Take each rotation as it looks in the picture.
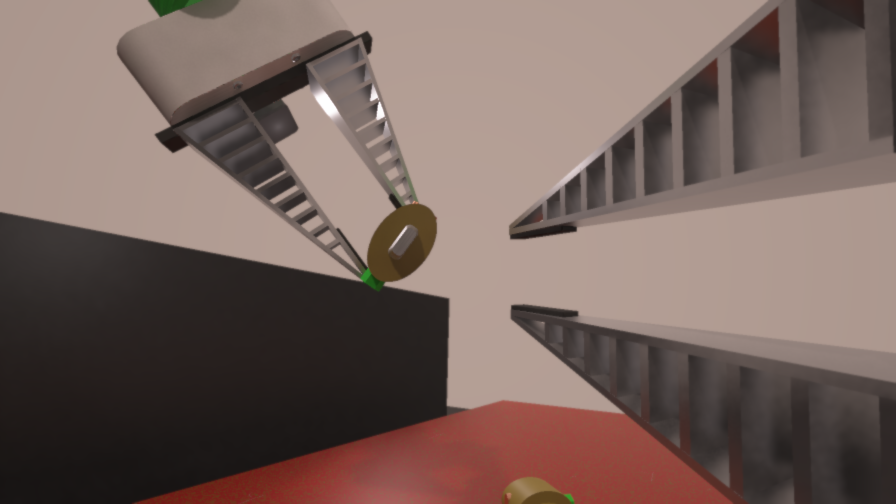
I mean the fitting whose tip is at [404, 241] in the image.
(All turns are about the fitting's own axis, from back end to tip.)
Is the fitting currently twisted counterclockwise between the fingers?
Yes
